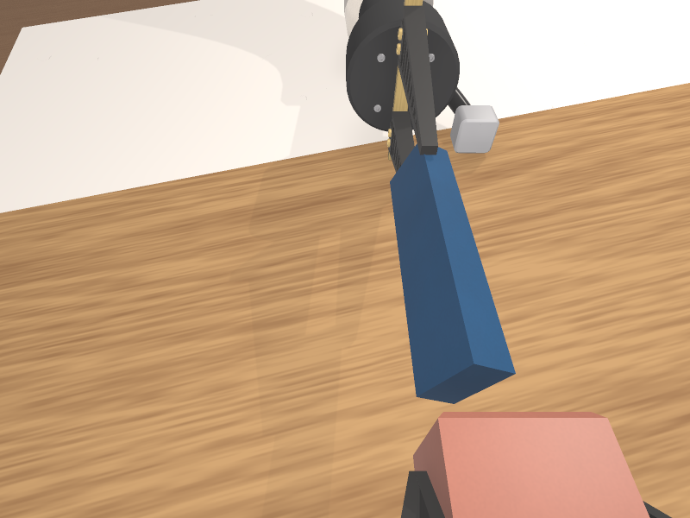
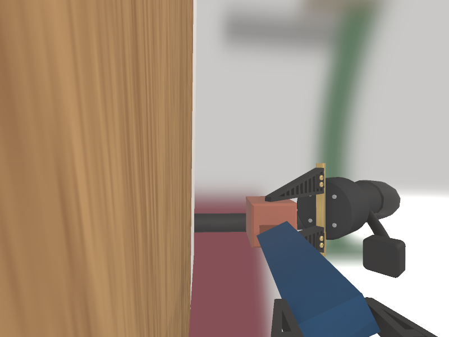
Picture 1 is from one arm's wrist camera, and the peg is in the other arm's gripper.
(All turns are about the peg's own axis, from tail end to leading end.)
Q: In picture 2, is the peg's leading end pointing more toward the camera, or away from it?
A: Away
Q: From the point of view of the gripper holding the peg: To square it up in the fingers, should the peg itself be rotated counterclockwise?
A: No
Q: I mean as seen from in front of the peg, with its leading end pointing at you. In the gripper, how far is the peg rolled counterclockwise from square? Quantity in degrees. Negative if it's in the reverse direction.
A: -26
